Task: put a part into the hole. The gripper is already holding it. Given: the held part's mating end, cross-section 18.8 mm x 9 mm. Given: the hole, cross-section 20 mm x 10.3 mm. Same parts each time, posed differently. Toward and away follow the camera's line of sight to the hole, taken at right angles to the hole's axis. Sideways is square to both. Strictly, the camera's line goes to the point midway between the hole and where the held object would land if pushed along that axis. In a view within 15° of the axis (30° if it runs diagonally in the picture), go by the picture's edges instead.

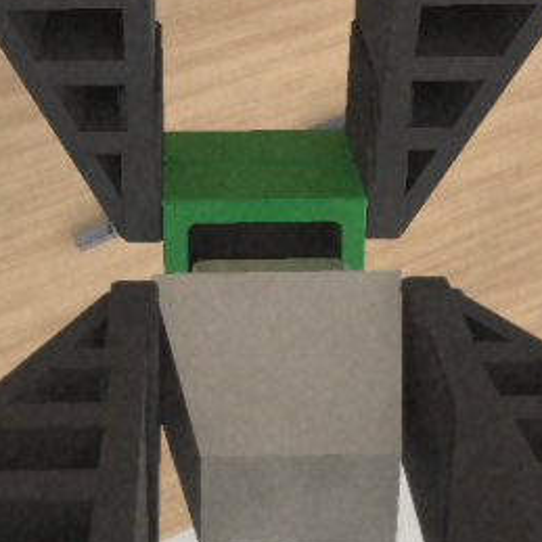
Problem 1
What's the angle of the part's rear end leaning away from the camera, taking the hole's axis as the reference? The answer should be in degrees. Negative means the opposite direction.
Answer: 0

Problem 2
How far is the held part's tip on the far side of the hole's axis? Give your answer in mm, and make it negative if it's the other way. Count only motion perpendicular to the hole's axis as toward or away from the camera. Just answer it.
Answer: 0

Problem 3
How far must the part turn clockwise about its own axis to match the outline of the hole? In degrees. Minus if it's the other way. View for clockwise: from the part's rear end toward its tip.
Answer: 0

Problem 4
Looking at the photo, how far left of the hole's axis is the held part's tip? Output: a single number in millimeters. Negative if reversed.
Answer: 0

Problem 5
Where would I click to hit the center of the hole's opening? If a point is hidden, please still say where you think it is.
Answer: (264, 257)

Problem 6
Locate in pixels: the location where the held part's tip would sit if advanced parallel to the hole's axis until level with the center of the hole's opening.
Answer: (264, 257)

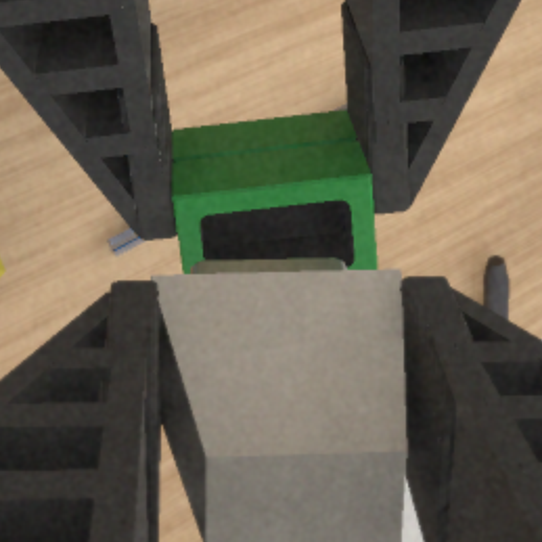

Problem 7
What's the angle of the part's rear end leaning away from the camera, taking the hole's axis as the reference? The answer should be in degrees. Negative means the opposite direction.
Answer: 0

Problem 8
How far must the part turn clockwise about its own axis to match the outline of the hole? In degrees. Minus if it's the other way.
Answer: -6

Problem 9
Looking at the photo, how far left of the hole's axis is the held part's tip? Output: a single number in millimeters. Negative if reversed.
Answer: 2

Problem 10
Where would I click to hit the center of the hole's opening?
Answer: (277, 241)

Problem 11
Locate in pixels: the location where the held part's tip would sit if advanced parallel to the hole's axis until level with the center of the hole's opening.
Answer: (260, 243)

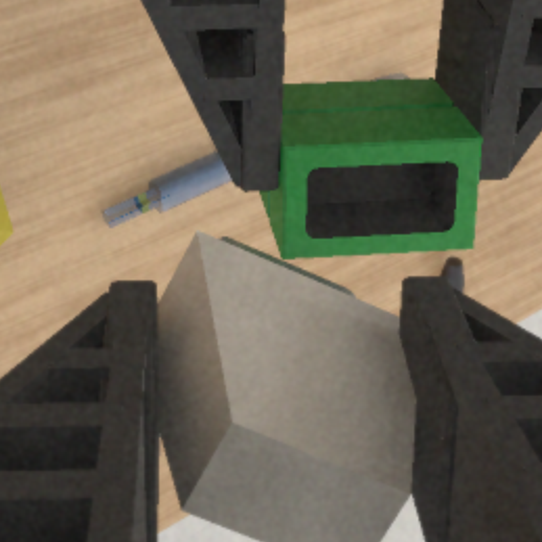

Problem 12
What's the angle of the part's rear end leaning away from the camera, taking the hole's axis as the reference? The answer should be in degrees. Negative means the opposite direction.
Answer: -2

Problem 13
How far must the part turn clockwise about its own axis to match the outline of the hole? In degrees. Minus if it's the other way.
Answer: -26

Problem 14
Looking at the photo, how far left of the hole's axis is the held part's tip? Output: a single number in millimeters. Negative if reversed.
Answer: 17

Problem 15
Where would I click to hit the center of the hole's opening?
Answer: (381, 200)

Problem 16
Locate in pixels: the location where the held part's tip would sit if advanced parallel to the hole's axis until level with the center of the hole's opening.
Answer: (259, 249)

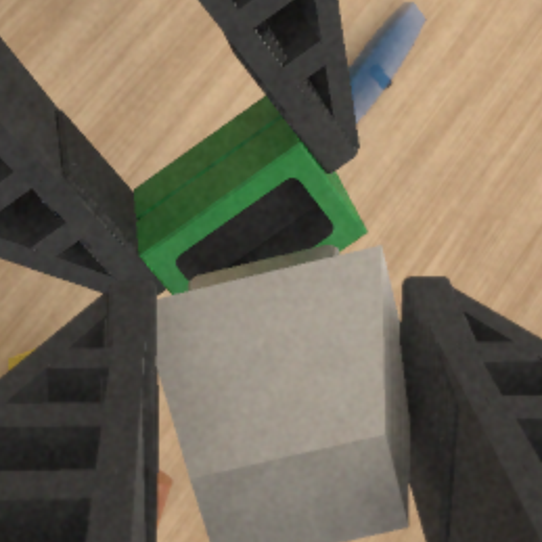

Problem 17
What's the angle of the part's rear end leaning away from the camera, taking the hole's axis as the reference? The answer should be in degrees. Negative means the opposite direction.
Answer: 2

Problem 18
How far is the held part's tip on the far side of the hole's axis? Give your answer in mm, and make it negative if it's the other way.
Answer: 0

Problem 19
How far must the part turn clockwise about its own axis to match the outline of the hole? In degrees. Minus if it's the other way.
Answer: -21

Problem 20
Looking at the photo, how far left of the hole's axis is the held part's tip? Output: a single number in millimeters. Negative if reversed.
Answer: 0

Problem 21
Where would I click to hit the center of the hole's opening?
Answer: (254, 245)

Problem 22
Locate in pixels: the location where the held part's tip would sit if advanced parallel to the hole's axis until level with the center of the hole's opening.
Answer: (256, 247)

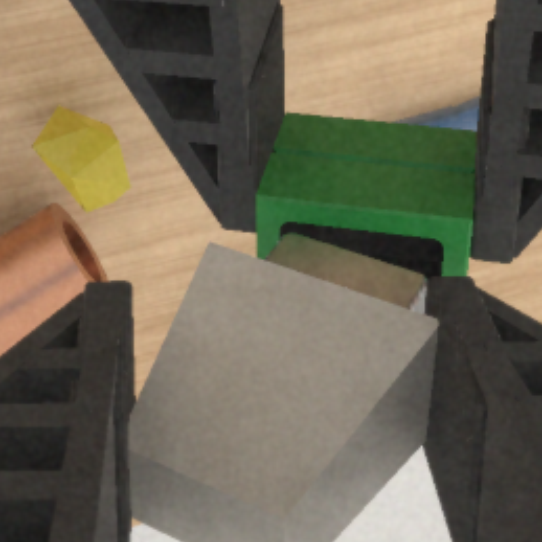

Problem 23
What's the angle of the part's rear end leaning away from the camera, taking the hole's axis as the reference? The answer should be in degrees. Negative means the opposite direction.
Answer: 9

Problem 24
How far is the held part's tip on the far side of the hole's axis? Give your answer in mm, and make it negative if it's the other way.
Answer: -1

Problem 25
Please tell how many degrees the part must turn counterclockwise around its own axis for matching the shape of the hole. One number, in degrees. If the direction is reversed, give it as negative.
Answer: 0

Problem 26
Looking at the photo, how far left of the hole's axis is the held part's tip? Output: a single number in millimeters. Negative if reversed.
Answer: 0

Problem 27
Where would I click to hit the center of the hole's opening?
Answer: (359, 264)

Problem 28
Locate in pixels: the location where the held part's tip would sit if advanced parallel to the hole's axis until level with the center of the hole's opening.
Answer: (359, 261)

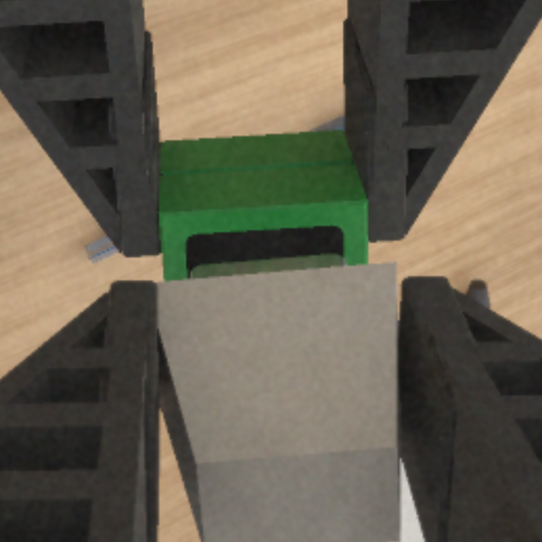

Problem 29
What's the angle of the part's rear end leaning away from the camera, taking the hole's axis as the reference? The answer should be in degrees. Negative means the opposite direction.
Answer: 0

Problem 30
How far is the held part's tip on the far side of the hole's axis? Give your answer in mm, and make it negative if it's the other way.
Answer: 1

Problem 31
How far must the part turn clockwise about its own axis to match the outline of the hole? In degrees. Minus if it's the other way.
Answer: 1

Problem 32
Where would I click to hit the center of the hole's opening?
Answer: (265, 265)

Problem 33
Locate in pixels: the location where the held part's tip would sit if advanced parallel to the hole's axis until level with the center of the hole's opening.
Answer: (266, 269)

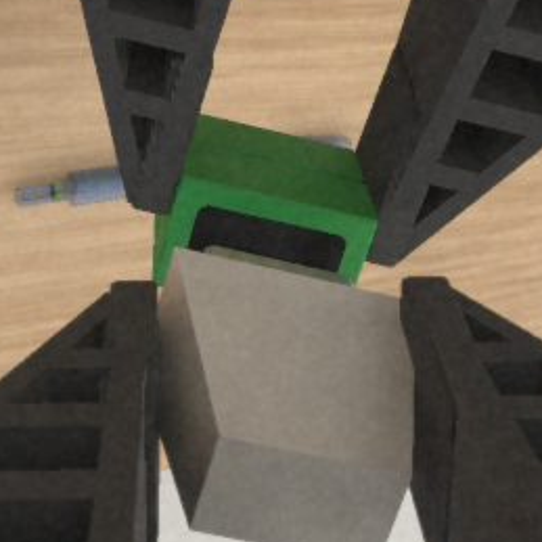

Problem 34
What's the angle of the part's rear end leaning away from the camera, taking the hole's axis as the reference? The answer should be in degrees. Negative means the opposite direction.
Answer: 0

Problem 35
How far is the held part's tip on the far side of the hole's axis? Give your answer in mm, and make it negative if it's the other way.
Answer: 0

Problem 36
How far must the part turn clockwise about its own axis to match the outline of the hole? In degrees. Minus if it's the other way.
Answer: 0

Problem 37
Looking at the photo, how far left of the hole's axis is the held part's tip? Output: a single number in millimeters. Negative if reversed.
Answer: 0

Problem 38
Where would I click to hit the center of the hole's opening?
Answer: (264, 254)

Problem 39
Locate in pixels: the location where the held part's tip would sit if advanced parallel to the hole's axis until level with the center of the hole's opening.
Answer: (264, 254)
